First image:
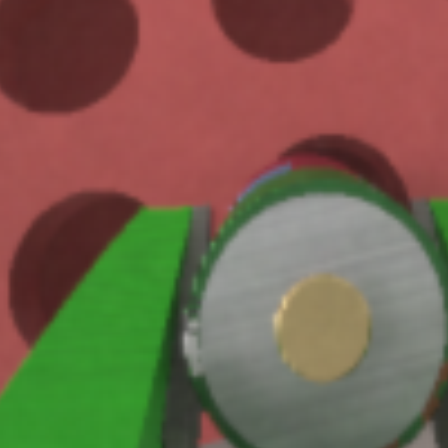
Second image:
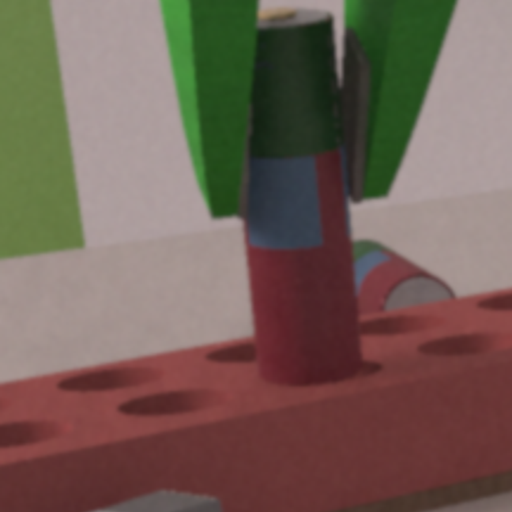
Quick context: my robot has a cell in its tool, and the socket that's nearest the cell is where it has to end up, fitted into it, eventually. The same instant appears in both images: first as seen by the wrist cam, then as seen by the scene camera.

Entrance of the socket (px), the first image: (331, 217)
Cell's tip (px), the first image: (304, 234)
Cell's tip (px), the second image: (310, 370)
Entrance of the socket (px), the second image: (327, 372)
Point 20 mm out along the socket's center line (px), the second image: (316, 273)
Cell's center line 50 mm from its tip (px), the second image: (287, 122)
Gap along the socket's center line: 1.2 mm
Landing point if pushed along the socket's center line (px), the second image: (311, 376)
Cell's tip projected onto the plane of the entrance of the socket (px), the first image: (304, 234)
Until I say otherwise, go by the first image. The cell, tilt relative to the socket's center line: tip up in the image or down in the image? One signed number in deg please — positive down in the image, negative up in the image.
-6
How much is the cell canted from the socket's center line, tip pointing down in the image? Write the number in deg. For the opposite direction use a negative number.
-6
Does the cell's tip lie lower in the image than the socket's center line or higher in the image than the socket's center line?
Lower
